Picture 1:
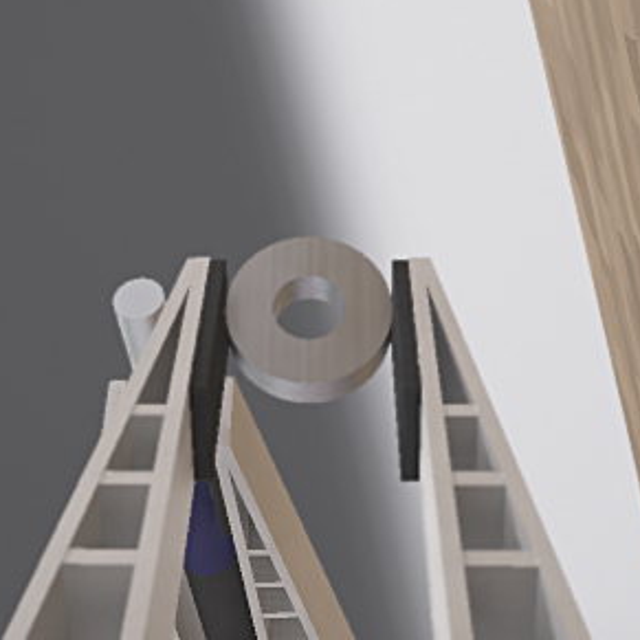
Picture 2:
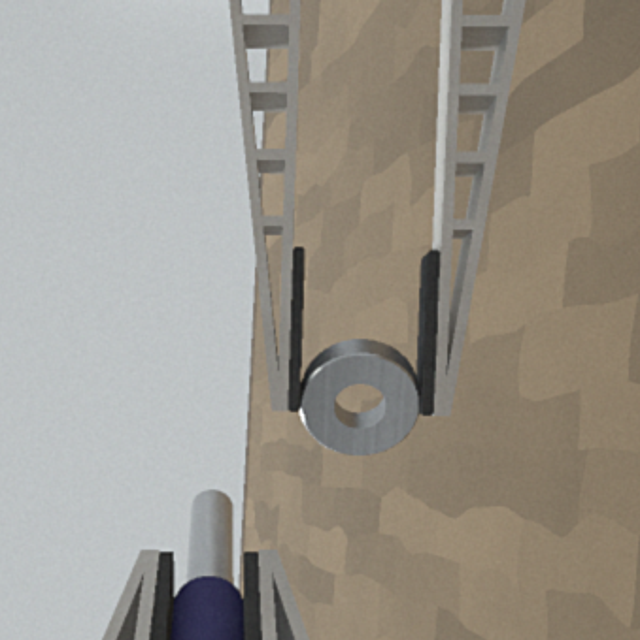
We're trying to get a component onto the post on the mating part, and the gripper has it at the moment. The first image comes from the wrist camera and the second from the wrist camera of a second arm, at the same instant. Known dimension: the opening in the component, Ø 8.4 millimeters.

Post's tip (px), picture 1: [138, 298]
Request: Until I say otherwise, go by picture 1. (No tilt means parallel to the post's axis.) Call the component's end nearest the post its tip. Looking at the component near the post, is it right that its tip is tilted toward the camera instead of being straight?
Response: No
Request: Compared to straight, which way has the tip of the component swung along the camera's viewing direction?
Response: Away from the camera
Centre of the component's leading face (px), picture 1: [309, 329]
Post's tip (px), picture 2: [212, 508]
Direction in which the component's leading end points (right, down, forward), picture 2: [-0.07, 0.54, -0.84]
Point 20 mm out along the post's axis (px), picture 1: [110, 197]
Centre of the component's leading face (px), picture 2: [359, 406]
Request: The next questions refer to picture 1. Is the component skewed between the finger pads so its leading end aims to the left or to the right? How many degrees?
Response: 0°
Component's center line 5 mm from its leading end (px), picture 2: [359, 391]
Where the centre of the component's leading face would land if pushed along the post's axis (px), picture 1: [316, 377]
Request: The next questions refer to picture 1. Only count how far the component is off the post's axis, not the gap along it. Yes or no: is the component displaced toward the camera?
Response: Yes
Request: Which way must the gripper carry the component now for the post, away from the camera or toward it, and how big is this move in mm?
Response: Away from the camera, 18.6 mm.
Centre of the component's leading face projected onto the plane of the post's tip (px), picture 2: [366, 431]
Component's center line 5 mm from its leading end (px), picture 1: [309, 308]
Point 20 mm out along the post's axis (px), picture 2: [213, 455]
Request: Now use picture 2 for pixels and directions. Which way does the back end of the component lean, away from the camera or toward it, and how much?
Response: Toward the camera, 7 degrees.
